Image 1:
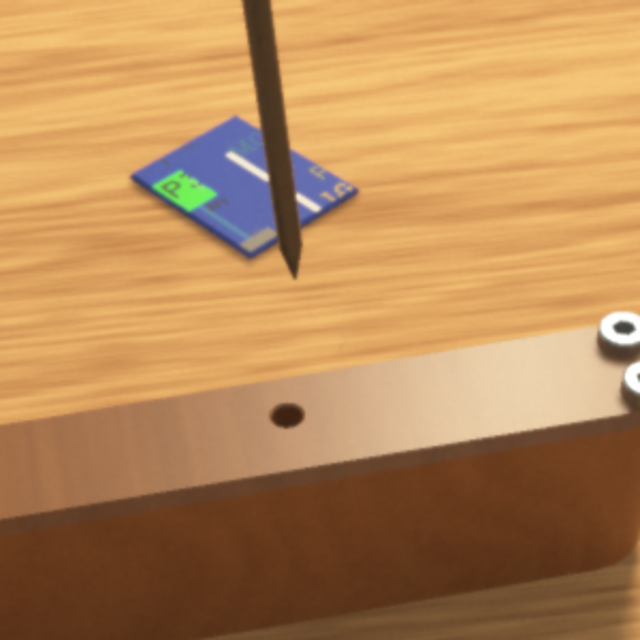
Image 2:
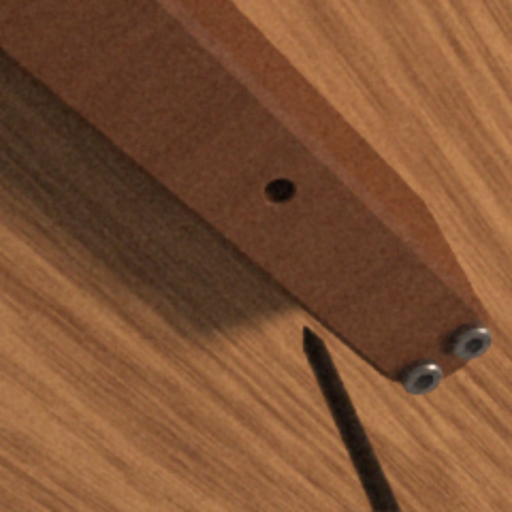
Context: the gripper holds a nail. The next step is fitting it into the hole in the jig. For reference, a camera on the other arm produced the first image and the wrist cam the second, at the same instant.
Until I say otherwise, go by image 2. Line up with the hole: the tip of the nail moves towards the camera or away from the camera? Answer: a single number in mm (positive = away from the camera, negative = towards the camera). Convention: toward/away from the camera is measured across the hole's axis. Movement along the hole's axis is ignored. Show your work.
Image 2: leading end at (304, 326), hole at (279, 192)
Image 1: leading end at (295, 279), hole at (287, 415)
Let g be the gap along the axis, d the offset away from image 2's camera, and s the offset to the right in image 2
s ≈ -2.9 mm
In image 2 it looks 14.1 mm out along the axis: 0.63 g + 0.77 d + 0.01 s = 14.1
In image 1 it looks 12.6 mm out along the axis: 0.74 g - 0.14 d + 0.65 s = 12.6
Solving: g = 20.0 mm, d = 2.0 mm
Final answer: -2.0
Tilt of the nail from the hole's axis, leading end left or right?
left
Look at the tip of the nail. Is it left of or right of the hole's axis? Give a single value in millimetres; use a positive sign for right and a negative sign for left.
-2.9
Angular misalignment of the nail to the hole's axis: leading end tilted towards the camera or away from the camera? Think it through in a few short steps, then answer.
If it were straight, the nail would be seen about 45° from end-on
It's seen about 40° from end-on
Its back end leans 45 - 40 = 5° towards the camera, so its leading end points away from the camera
Final answer: away
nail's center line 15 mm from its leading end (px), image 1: (273, 125)
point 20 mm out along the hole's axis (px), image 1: (279, 257)
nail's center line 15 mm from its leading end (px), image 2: (345, 417)
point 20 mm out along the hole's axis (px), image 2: (325, 304)
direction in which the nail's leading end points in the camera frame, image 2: [-0.28, -0.51, 0.81]
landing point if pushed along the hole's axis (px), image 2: (261, 214)
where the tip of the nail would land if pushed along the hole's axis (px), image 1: (300, 435)
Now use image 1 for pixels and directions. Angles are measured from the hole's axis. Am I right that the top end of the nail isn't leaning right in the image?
Yes
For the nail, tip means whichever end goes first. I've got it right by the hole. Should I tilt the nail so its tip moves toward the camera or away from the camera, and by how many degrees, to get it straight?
Tip away from the camera, 3°
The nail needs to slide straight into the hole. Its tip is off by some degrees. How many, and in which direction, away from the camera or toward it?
3 degrees, toward the camera.
